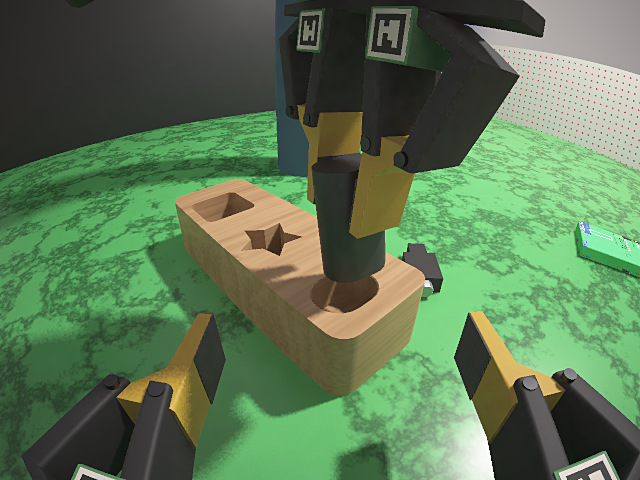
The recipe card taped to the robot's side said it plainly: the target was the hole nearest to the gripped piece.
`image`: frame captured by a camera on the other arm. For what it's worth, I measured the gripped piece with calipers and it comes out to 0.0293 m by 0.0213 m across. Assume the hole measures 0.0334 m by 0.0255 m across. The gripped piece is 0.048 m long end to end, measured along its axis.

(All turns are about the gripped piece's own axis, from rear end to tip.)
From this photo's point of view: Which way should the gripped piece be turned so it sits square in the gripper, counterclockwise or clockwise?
counterclockwise
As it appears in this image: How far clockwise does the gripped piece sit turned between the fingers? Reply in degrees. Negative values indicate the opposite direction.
6
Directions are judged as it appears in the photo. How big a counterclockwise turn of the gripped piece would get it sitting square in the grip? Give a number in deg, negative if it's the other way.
6
